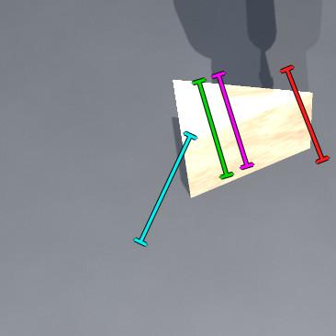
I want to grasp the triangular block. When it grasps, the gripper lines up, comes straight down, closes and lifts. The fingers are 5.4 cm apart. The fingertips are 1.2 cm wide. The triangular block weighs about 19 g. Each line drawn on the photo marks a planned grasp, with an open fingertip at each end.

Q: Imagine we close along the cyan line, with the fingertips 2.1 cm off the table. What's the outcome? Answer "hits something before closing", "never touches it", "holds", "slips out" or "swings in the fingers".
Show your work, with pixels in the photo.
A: Open fingertips: [140, 242] and [190, 135]
Way in: a finger hits the triangular block at [203, 116].
Answer: hits something before closing
